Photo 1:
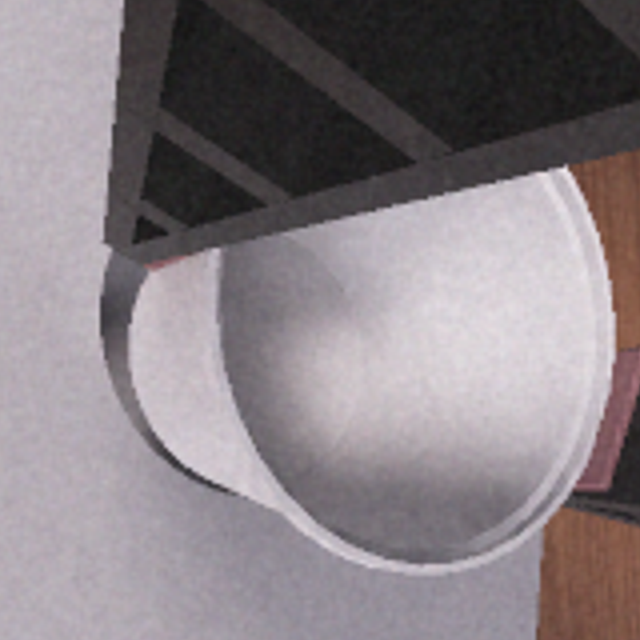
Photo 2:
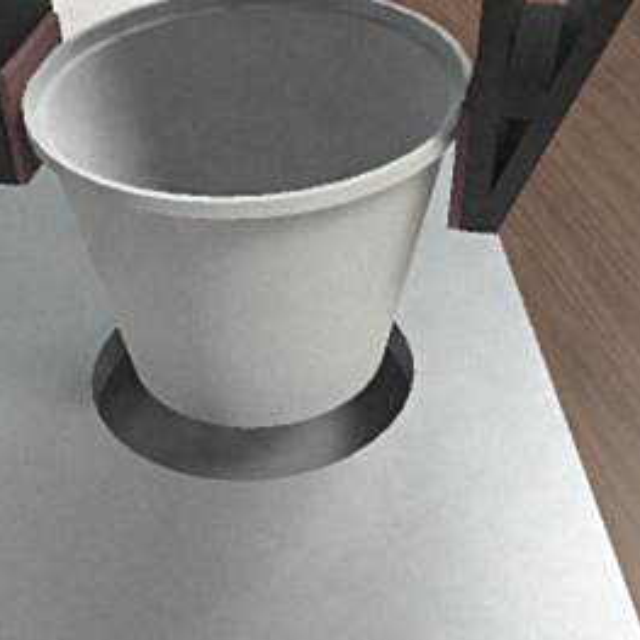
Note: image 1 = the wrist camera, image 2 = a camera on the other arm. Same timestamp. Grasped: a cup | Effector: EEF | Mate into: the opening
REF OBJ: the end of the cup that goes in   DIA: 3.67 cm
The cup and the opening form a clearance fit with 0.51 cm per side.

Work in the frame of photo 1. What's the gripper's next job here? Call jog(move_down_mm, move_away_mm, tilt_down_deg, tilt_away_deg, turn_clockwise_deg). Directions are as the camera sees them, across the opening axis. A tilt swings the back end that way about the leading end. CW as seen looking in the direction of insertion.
jog(-3.4, 2.5, 0, 0, 0)
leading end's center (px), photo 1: [254, 355]
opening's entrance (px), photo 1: [260, 329]
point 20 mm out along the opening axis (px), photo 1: [340, 309]
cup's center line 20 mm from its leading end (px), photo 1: [334, 339]
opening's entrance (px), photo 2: [251, 367]
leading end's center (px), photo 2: [257, 343]
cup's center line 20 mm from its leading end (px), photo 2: [252, 223]
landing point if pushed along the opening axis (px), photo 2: [257, 349]
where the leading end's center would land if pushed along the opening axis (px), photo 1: [250, 356]
